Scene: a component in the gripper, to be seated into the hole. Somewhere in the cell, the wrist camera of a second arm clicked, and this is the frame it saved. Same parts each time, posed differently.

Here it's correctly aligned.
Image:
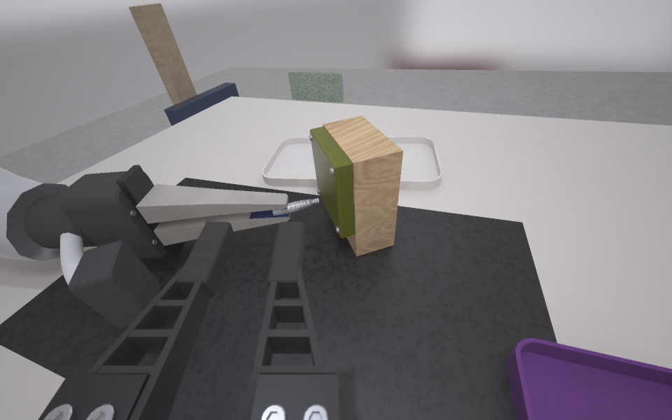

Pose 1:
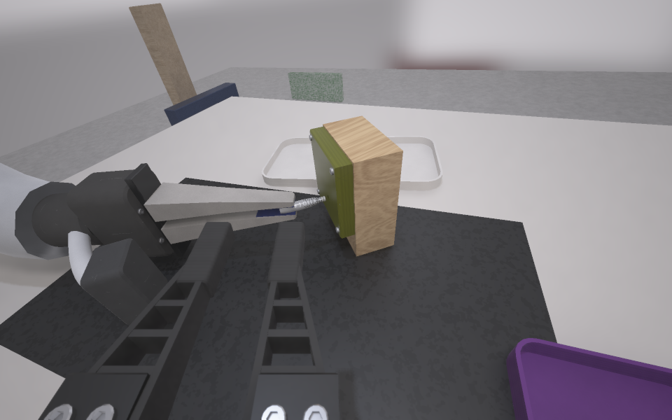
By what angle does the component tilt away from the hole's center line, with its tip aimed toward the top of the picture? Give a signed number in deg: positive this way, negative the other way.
0
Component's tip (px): [325, 198]

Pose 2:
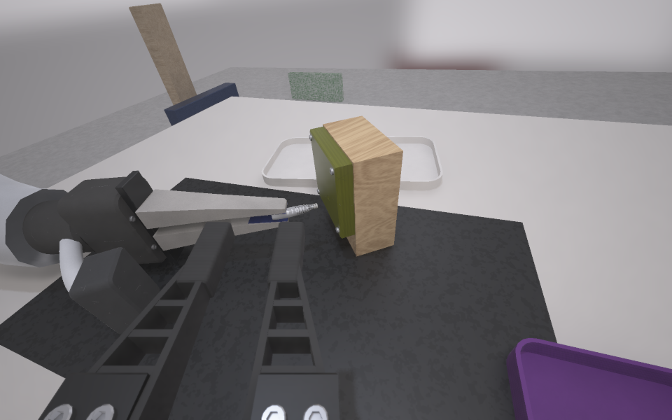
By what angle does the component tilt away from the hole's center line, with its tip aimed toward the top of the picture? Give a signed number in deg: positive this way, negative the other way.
-1
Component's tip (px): [317, 205]

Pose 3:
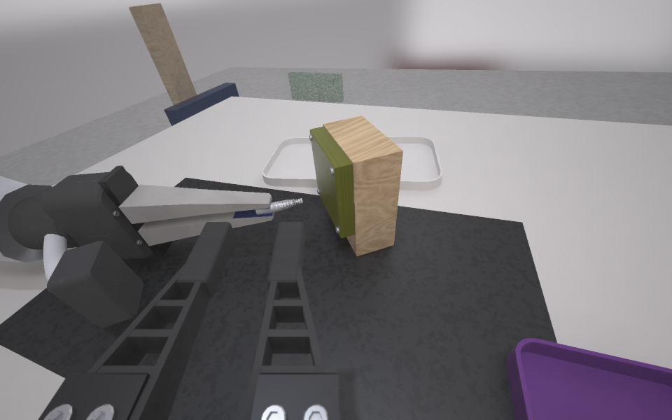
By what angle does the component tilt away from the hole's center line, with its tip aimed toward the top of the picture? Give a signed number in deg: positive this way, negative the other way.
-1
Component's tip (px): [302, 200]

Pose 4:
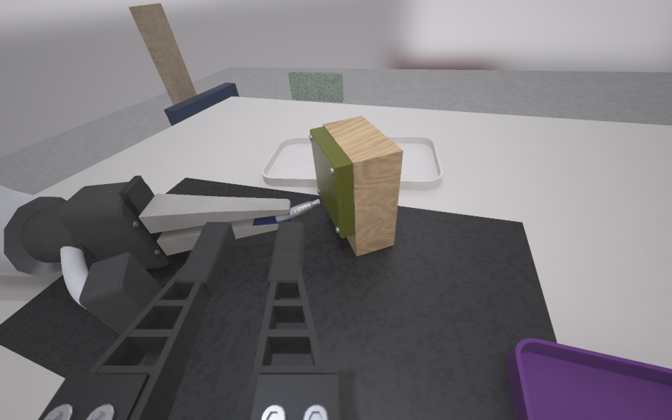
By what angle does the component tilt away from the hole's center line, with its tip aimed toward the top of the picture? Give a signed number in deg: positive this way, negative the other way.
+8
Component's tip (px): [319, 201]

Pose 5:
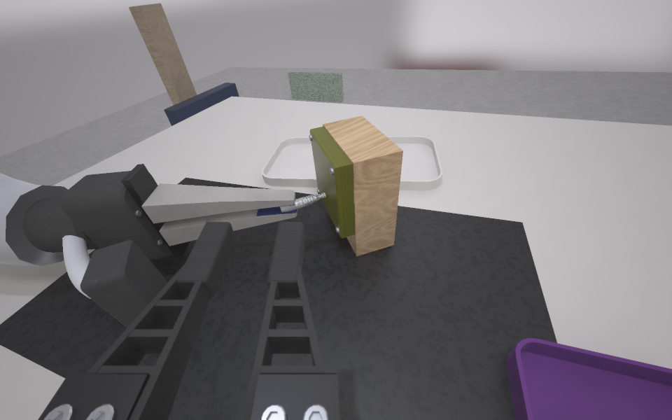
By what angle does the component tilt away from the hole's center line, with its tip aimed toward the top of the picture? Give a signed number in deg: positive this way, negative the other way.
+3
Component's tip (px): [325, 195]

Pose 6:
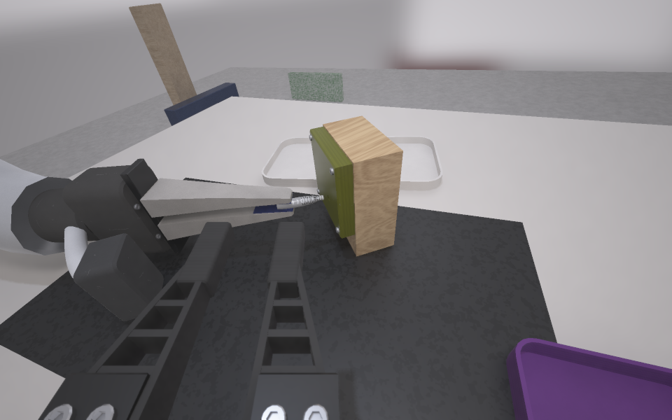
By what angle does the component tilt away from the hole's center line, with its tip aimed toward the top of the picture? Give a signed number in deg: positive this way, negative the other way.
-4
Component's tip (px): [323, 197]

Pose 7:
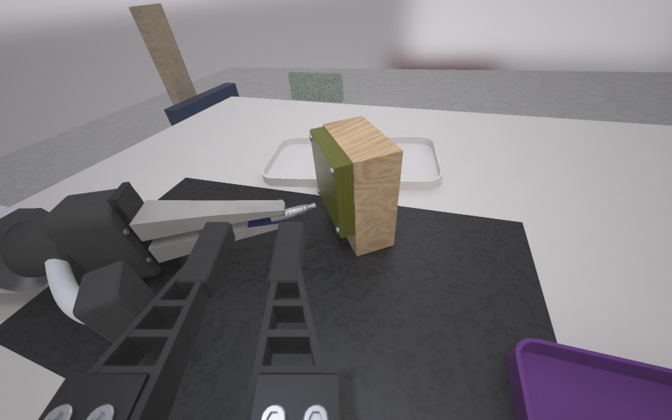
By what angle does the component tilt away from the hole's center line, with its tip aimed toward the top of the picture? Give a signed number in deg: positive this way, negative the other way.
+2
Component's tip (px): [315, 205]
